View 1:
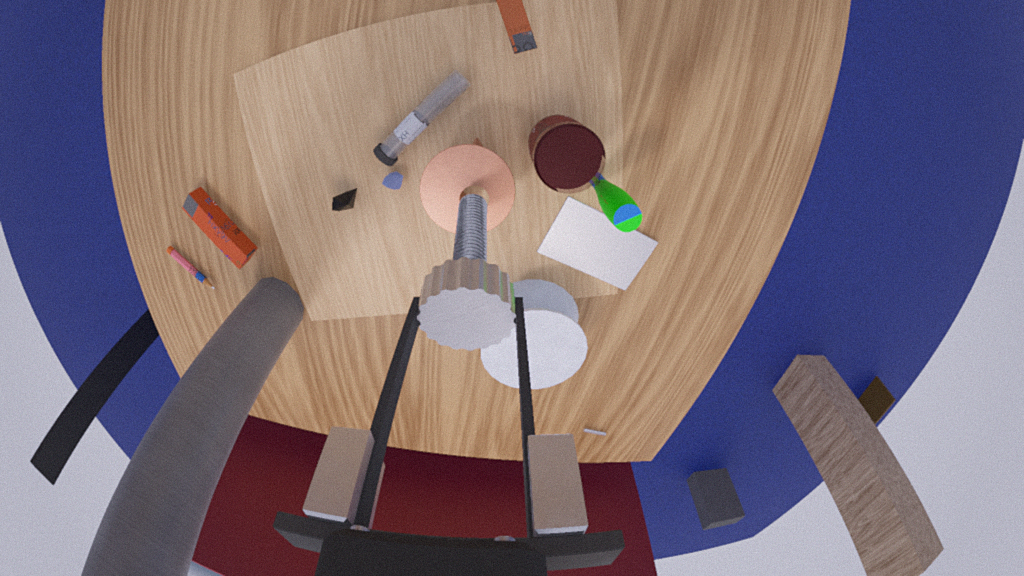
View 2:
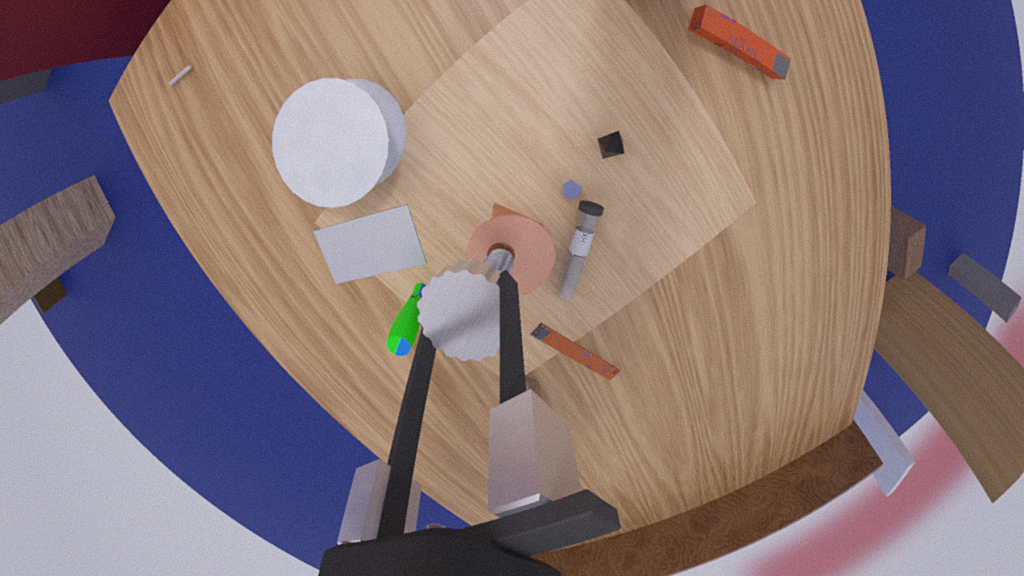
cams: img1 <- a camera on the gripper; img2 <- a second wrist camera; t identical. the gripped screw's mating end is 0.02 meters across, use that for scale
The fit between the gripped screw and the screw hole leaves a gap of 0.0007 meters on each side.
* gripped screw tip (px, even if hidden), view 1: (473, 205)
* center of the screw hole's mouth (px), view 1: (474, 199)
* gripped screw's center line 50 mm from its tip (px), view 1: (470, 252)
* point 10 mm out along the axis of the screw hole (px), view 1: (473, 204)
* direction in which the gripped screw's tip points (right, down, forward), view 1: [-0.04, -0.72, 0.70]
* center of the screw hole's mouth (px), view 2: (500, 255)
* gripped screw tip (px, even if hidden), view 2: (500, 261)
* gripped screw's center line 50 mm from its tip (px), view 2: (486, 283)
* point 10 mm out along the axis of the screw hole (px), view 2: (500, 261)
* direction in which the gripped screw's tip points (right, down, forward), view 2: [0.15, -0.33, 0.93]
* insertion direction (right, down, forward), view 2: [-0.01, -0.49, 0.87]
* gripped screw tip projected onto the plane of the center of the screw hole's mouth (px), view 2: (500, 255)
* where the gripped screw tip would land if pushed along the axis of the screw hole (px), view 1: (474, 200)
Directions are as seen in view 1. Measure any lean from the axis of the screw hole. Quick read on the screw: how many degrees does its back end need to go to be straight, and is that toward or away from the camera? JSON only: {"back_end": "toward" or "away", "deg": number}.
{"back_end": "toward", "deg": 13}
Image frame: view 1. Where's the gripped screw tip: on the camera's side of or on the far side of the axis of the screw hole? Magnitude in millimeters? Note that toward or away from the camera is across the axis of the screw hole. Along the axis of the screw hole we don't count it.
far side, 0.3 mm
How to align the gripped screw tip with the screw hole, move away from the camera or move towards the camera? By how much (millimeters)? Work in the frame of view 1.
towards, 0.3 mm
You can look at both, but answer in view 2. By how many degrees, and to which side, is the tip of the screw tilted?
9° to the right
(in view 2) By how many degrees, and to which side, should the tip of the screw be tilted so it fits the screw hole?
9° to the left
